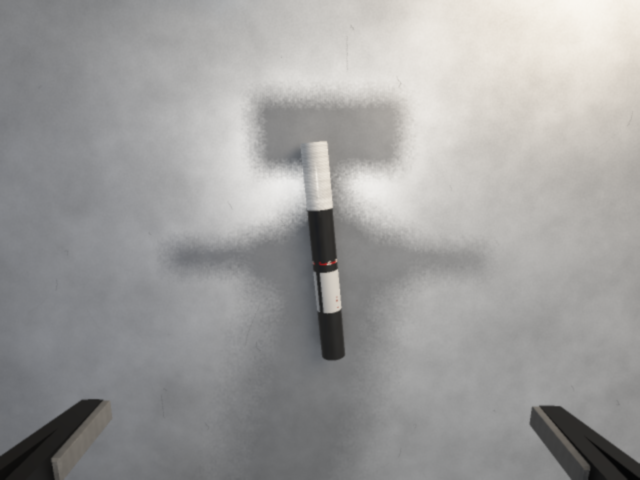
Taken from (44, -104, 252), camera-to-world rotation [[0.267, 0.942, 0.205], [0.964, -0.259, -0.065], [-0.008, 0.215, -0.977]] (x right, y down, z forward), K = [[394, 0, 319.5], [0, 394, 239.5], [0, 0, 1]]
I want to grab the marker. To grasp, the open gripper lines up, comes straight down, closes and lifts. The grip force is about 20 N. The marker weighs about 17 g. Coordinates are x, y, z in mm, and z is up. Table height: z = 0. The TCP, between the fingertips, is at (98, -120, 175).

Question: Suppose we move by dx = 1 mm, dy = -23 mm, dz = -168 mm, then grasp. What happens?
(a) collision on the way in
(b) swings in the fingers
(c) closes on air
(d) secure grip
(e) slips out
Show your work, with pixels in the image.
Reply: Open fingertips: (215, 252) and (359, 254)
Their height above the table: 8 mm
Way in: clear.
The fingers overlap it by 8 mm from their tips.
Width at the pads: 15 mm
Once gripped, the pads press on it head-on.
Weight: about 17 g
Center of mass: (324, 254), 0 mm horizontally from the middle of where it's gripped
The pads can hold that.
Answer: d

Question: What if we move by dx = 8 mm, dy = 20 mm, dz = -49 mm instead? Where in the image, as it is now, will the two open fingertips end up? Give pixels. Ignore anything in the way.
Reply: (250, 323) and (519, 326)

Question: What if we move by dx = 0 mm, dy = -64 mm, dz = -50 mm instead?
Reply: (17, 361) and (276, 365)
